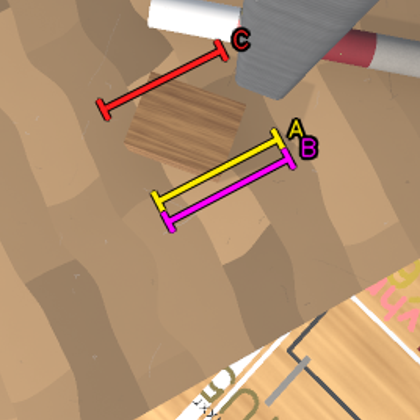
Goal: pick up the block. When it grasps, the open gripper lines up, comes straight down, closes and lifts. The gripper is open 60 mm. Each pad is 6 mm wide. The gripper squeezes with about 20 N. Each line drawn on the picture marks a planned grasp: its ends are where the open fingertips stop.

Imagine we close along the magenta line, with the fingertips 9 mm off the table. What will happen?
The fingers miss it, and close on air.
